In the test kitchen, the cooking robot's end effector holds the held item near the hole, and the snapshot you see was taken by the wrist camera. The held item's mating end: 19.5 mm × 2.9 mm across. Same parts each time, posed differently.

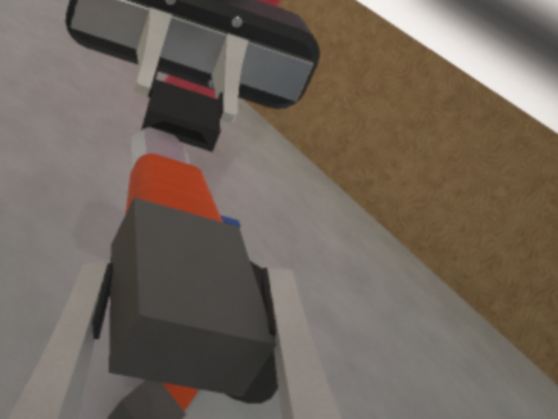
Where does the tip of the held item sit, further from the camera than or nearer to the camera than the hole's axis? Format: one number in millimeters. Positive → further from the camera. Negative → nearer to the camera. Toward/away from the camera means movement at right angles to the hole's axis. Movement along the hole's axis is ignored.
-1
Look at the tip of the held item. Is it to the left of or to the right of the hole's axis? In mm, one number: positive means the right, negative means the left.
-6
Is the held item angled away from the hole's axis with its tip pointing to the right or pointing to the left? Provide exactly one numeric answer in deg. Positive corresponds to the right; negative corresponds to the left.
-10

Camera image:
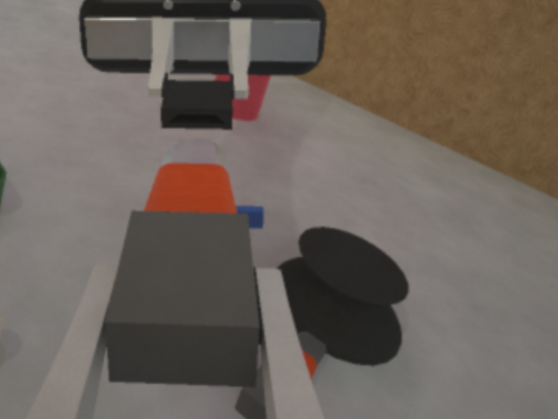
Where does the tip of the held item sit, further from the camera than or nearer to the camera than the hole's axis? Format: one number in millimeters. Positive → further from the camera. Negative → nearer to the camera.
0
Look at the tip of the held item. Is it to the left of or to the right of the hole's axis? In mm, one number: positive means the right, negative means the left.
0
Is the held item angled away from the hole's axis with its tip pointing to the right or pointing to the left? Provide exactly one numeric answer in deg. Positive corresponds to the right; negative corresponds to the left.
0

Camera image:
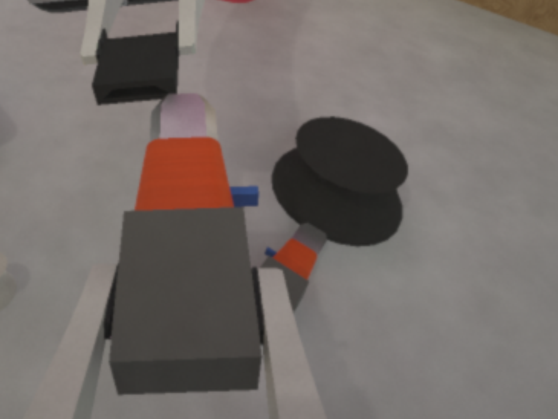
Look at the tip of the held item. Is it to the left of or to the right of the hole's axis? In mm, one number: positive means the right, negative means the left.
15
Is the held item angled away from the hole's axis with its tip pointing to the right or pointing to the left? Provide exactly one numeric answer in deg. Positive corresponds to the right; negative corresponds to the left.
-2

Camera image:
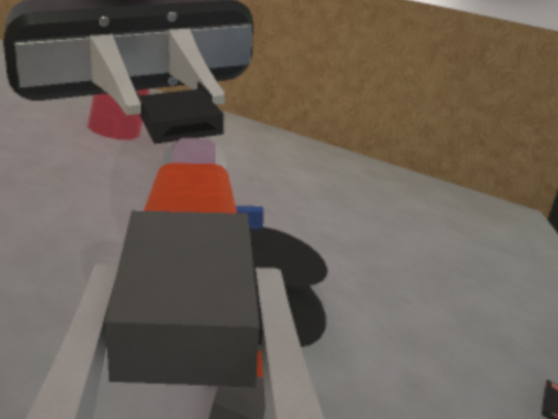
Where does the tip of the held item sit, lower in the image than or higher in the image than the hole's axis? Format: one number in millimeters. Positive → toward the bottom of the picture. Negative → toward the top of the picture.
-1
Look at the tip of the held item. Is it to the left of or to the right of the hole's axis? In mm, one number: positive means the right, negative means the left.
-2
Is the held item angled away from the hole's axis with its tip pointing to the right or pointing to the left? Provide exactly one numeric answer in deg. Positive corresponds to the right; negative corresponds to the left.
19

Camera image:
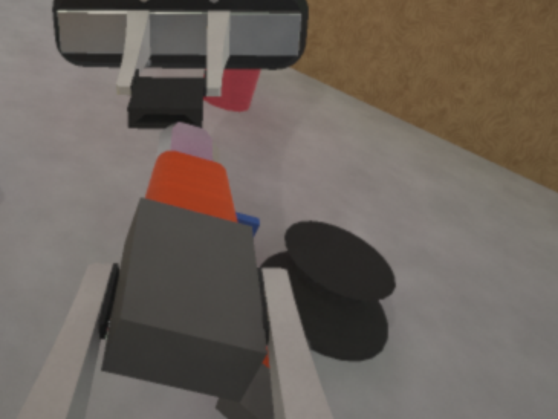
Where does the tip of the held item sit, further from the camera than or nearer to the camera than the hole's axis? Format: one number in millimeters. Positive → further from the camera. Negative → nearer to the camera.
-2
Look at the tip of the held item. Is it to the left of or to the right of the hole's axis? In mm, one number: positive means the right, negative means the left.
9
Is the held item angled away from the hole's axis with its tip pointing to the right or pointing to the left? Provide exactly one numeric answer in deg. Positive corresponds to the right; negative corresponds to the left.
-1

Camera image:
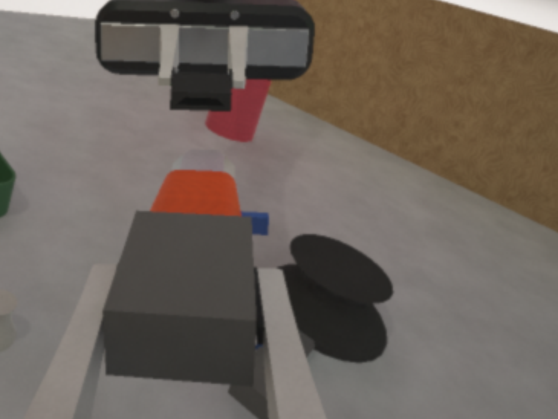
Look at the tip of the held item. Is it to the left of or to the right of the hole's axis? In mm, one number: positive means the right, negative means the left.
2
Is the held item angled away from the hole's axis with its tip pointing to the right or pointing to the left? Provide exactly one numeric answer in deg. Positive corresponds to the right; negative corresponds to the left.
3

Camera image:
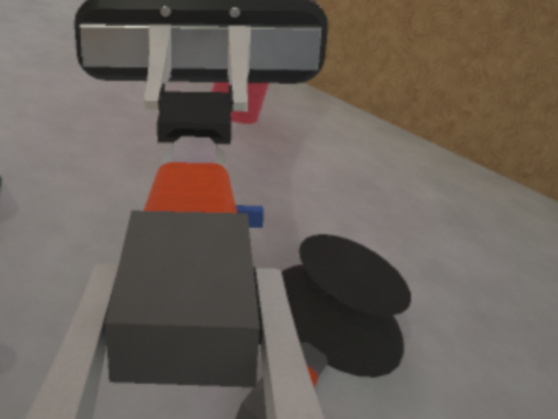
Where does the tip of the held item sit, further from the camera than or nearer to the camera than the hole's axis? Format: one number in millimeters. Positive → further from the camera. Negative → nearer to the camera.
-2
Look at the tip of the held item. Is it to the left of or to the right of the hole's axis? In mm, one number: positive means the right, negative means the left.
0
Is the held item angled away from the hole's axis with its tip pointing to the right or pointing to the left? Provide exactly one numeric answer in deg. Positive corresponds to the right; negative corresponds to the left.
0

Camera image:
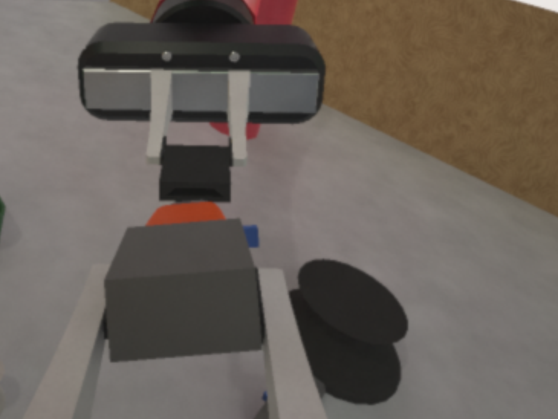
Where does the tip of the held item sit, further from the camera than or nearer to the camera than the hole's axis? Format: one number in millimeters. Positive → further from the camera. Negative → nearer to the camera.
-3
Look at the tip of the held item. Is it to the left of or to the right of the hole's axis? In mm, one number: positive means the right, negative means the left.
-2
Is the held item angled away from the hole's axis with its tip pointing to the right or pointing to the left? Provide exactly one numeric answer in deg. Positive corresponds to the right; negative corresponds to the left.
0
